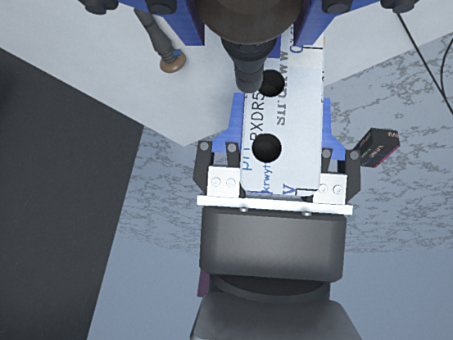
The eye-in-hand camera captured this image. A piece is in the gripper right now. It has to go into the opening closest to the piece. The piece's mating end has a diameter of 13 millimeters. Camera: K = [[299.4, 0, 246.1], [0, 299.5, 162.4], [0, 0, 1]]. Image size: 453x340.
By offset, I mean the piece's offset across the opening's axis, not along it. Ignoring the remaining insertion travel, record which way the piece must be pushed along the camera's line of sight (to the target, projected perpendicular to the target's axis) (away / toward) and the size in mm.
Away, 2.0 mm
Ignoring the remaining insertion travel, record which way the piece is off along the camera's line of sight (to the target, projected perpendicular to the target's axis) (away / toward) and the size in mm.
Toward, 2.0 mm
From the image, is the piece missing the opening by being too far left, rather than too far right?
Yes
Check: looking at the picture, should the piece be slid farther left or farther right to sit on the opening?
Farther right
